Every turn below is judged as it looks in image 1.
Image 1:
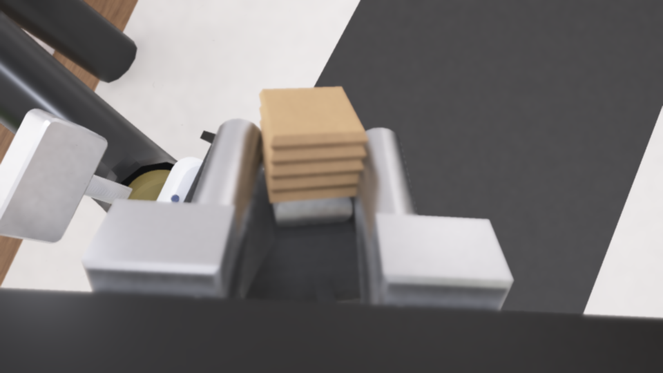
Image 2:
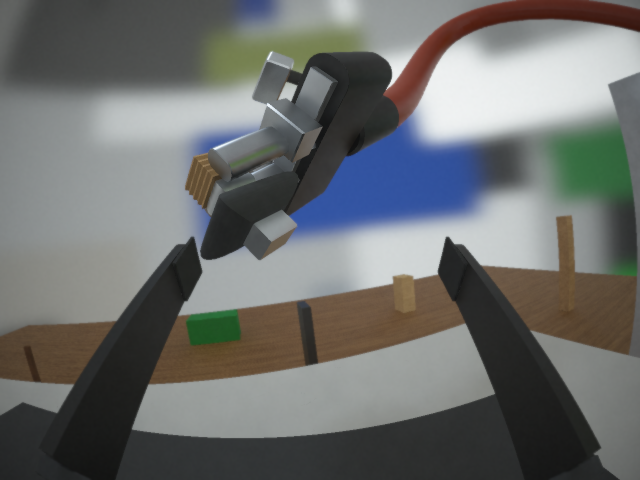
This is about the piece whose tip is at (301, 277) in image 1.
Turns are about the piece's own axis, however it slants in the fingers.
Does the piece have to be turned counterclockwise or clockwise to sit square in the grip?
clockwise
